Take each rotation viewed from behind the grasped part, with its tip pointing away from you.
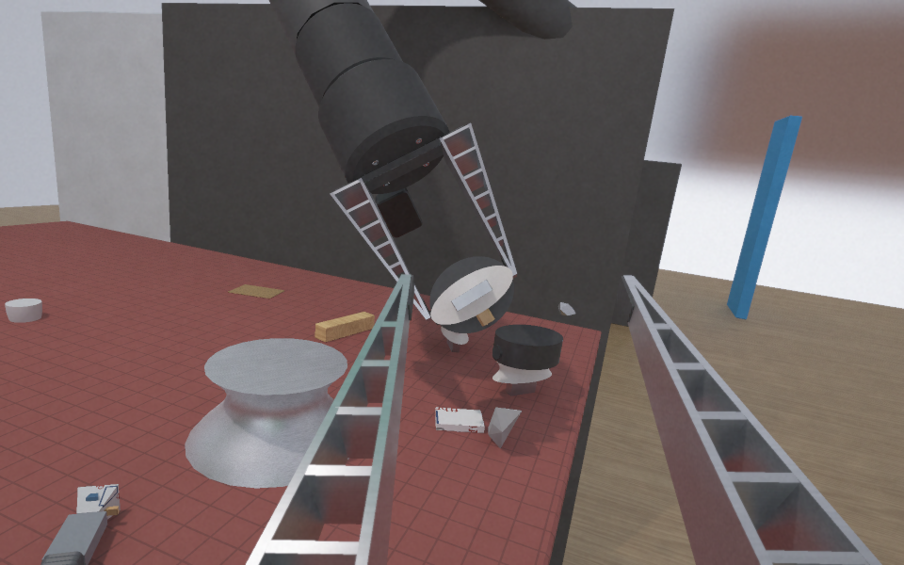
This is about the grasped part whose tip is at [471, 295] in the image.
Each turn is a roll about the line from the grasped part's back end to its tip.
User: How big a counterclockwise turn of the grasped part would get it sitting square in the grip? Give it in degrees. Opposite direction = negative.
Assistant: 5
